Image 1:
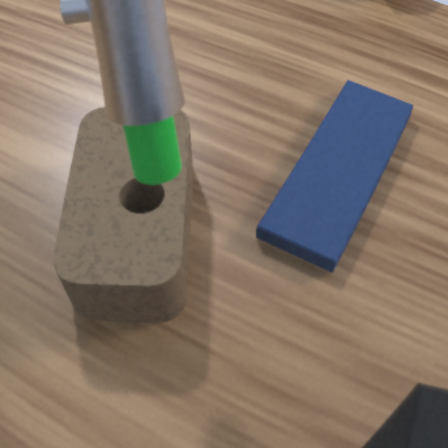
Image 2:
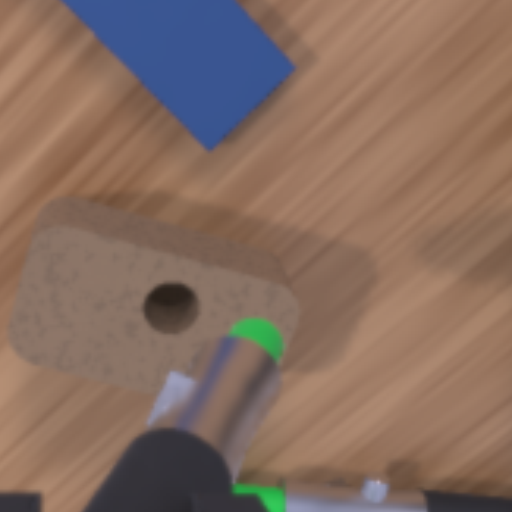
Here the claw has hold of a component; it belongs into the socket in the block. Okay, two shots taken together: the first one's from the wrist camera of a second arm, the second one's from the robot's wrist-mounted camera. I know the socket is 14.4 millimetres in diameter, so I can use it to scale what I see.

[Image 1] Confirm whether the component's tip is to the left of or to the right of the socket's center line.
Right

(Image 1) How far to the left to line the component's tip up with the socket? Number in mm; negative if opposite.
5.6

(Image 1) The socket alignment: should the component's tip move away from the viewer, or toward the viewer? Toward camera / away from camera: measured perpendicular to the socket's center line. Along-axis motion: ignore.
Away

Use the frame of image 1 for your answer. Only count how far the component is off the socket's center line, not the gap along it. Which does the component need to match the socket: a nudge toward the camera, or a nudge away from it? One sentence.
It needs a nudge away from the camera.

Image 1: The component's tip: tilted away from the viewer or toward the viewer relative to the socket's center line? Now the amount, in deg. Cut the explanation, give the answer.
Toward, 19.7°

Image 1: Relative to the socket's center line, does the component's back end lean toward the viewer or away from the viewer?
Away

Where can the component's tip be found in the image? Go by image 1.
(157, 171)

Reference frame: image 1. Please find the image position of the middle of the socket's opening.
(141, 194)

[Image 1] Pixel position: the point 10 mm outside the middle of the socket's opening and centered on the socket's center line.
(138, 175)

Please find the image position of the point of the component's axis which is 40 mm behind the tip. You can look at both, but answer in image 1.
(130, 25)

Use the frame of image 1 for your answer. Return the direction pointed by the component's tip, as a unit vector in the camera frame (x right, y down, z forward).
[0.14, 0.85, 0.52]

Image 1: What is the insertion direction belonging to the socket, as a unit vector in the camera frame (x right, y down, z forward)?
[0.05, 0.63, 0.77]

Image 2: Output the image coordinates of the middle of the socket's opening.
(171, 308)

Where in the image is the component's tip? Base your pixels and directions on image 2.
(256, 342)

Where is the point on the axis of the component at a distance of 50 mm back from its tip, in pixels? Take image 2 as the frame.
(193, 450)

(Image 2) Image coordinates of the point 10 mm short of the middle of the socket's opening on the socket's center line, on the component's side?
(173, 323)

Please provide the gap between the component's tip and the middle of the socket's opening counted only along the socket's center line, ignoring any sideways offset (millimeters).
31.9 mm

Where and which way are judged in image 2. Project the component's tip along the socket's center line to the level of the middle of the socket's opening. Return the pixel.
(241, 291)

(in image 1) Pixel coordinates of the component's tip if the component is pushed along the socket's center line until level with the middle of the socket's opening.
(167, 236)

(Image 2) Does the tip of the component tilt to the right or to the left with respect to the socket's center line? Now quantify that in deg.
Right, 19.4°
